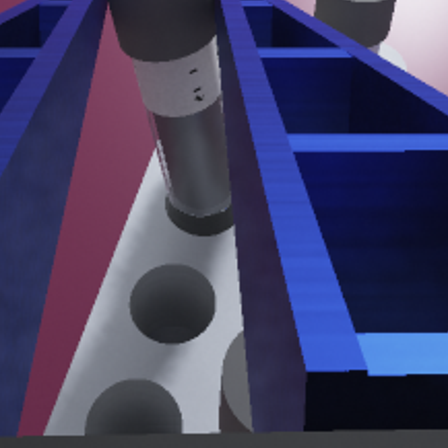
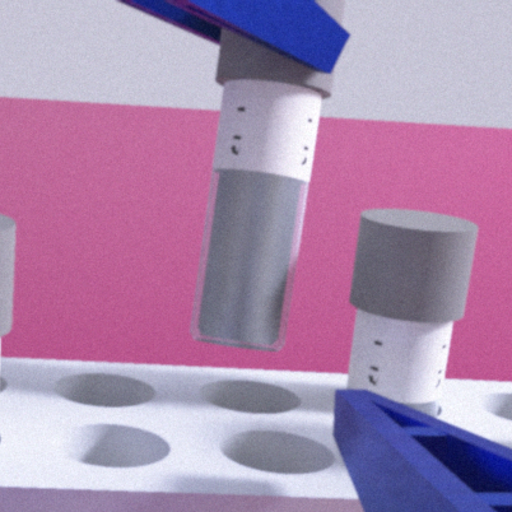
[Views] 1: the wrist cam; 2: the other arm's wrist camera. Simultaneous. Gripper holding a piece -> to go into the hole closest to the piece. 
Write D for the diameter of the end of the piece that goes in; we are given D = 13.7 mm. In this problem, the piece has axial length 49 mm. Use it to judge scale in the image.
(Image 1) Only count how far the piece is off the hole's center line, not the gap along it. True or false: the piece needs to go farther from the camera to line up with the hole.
True
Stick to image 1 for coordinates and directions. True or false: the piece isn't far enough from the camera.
True
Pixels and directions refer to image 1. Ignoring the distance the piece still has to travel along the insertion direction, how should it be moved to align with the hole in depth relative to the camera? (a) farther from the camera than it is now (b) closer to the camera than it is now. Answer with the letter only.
a
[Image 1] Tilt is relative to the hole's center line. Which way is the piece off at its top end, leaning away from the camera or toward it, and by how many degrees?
Away from the camera, 7°
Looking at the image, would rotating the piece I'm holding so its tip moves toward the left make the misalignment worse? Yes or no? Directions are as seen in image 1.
No
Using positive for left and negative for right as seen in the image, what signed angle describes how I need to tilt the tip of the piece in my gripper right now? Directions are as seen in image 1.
11°
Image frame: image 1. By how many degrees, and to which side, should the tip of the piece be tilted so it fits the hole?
11° to the left
